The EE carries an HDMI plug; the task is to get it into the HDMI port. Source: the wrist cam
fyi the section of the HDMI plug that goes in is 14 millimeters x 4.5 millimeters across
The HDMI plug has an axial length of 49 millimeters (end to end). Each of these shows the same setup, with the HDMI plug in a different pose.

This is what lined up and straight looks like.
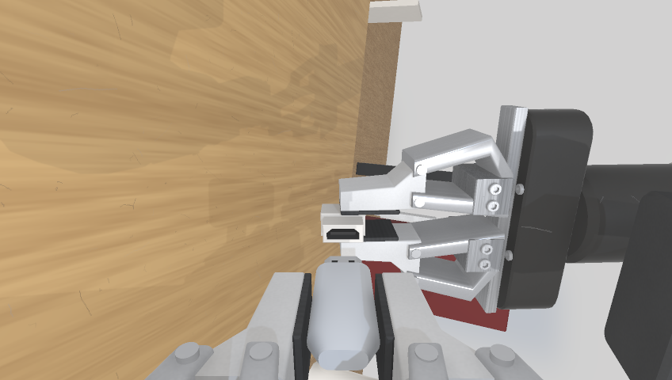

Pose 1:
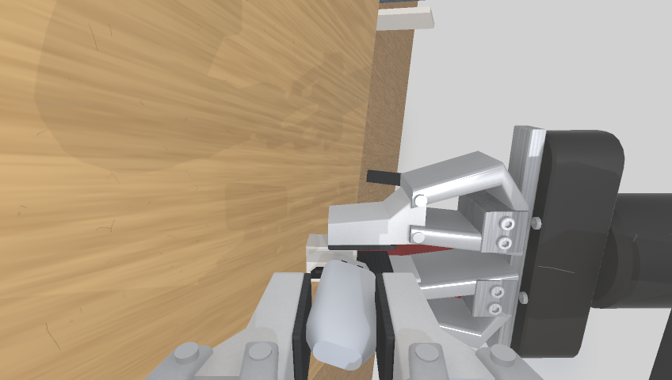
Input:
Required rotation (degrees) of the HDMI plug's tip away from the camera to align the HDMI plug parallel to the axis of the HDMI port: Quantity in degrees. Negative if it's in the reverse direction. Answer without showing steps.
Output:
-1.6

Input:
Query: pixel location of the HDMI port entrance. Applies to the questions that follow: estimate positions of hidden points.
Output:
[329, 273]
